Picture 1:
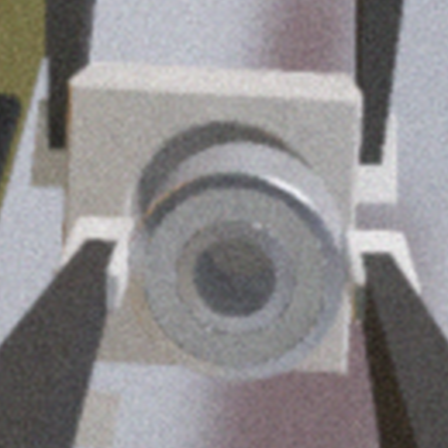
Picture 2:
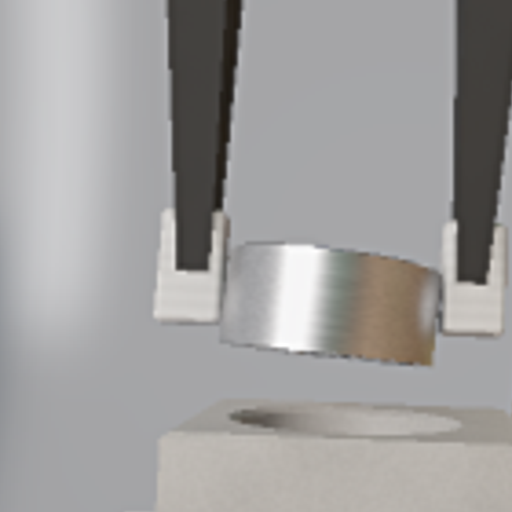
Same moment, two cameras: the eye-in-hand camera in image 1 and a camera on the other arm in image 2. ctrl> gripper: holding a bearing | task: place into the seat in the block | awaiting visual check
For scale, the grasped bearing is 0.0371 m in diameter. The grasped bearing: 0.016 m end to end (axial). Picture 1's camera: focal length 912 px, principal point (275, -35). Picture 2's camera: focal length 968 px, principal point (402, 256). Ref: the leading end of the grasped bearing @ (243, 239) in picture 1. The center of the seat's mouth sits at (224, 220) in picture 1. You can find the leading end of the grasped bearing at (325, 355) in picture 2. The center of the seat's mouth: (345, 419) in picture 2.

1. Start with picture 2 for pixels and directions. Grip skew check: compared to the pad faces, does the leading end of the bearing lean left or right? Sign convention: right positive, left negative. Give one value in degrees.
-4
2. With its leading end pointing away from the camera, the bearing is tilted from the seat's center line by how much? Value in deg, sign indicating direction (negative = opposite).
-4
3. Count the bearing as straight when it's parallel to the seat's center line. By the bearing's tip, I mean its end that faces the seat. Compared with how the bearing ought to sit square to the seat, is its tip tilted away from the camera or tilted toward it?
Toward it
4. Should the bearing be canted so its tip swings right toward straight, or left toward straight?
Right
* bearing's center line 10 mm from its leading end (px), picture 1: (238, 262)
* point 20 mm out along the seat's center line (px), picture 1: (220, 255)
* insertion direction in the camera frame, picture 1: [-0.02, -0.03, 1.00]
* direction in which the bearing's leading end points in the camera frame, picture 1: [0.06, -0.10, 0.99]
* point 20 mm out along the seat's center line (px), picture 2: (351, 302)
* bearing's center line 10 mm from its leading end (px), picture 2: (333, 297)
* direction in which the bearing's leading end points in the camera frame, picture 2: [-0.11, 0.98, -0.13]
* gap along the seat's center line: 11 mm
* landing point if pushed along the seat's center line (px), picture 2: (322, 418)
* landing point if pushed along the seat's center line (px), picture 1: (244, 221)
